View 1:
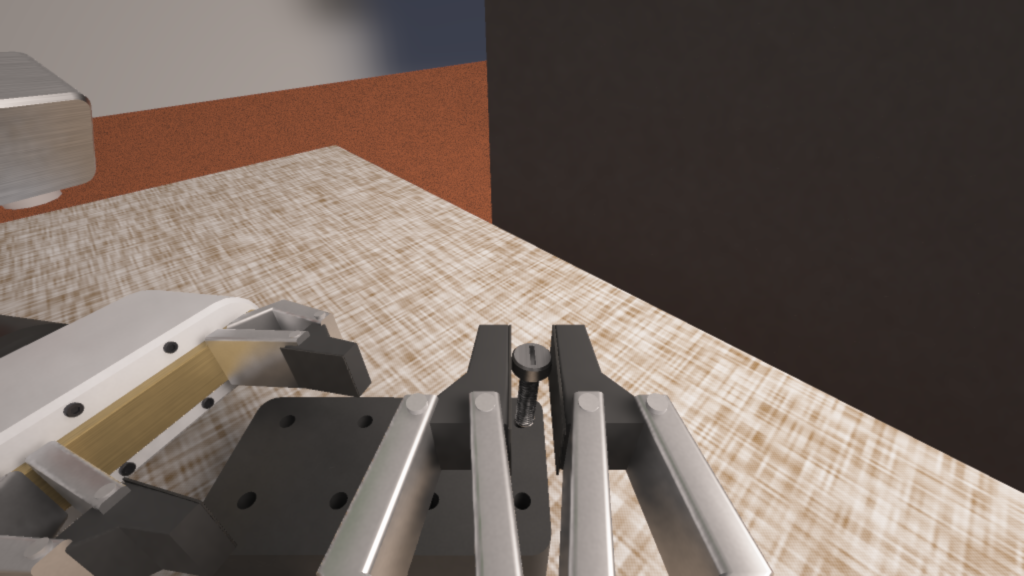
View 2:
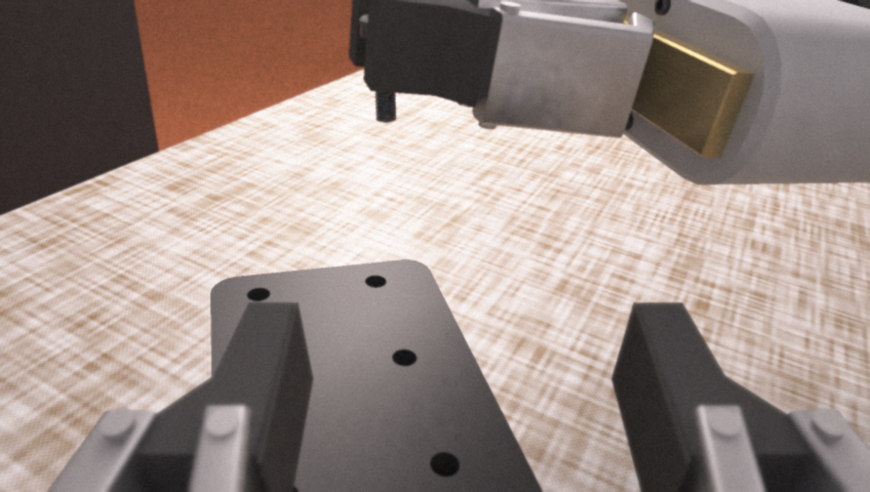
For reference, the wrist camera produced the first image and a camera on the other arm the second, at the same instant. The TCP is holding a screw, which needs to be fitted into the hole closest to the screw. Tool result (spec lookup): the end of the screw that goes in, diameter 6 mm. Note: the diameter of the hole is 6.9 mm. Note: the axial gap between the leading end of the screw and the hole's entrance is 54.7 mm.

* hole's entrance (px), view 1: [522, 500]
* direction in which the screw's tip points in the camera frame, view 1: [-0.06, 0.84, 0.55]
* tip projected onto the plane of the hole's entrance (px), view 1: [522, 504]
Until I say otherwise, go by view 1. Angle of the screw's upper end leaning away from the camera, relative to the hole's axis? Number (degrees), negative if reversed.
+4
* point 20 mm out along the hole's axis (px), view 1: [523, 474]
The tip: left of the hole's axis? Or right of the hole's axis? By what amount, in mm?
left, 0.1 mm
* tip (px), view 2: [386, 119]
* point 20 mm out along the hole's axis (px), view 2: [377, 227]
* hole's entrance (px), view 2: [375, 281]
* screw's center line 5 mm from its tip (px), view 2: [385, 101]
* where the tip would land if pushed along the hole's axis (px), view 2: [379, 281]
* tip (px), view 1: [524, 419]
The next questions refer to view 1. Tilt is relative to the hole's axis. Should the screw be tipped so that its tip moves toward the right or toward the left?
Its tip should move toward the right.
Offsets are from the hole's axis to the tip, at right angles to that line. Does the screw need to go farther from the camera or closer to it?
Farther from the camera, by 1.2 mm.
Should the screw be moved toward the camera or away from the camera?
away from the camera
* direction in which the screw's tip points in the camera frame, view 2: [0.00, 0.87, 0.50]
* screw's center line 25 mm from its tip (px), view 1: [531, 360]
